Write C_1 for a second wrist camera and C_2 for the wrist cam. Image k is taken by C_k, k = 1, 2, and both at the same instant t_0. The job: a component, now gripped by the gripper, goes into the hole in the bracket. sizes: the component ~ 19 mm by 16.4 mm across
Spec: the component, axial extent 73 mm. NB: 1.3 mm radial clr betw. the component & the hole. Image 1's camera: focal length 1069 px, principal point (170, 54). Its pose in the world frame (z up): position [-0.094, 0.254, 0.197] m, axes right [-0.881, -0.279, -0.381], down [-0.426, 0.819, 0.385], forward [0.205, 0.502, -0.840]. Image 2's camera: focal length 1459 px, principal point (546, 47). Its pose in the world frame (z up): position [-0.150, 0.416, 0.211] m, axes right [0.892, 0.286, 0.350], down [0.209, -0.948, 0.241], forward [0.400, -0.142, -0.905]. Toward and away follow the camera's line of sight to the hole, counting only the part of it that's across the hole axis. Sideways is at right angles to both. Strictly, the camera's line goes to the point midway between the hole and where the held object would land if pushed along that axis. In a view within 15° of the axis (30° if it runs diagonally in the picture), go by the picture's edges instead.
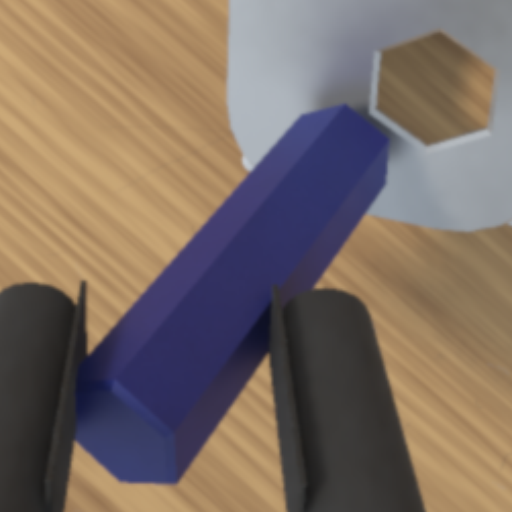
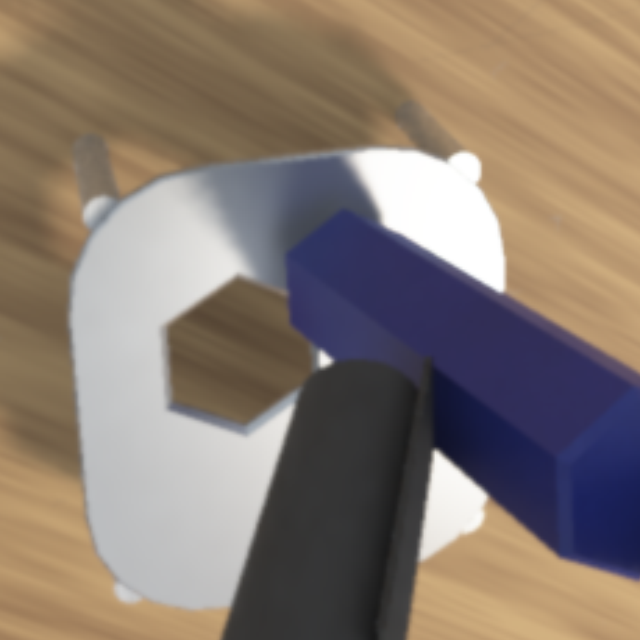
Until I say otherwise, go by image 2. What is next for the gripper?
Tilt the component's tail end 10° left and 2° to the far side, pivoting on its tip. Shift the component 16.4 mm left and 6.0 mm to the far side. Then slide it straight in.
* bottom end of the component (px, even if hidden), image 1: (345, 146)
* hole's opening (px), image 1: (432, 92)
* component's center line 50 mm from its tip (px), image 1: (204, 324)
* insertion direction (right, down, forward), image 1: [0.38, -0.39, 0.84]
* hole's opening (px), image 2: (242, 356)
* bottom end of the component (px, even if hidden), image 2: (344, 275)
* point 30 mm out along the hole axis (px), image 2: (284, 468)
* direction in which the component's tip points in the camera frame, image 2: [-0.49, -0.13, 0.86]
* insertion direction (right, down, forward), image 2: [-0.35, -0.24, 0.91]
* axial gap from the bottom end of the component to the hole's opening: 4.0 mm
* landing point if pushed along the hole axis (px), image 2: (337, 264)
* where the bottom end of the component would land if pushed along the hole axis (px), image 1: (350, 136)
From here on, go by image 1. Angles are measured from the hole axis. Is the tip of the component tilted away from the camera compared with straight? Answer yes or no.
no
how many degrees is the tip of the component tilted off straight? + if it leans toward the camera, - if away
+8°
